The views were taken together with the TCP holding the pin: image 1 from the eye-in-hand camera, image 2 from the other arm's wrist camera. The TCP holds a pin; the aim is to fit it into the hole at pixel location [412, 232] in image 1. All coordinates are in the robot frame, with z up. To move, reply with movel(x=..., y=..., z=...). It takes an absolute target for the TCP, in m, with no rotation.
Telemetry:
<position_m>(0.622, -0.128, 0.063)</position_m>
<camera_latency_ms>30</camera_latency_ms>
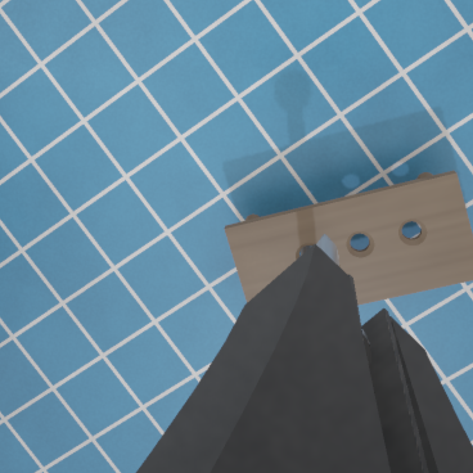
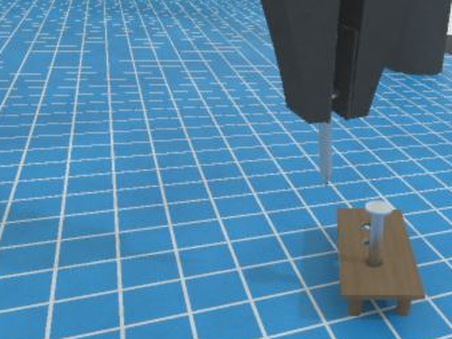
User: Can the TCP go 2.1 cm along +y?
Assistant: movel(x=0.622, y=-0.107, z=0.063)
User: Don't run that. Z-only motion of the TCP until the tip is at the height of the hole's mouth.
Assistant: movel(x=0.622, y=-0.128, z=0.037)
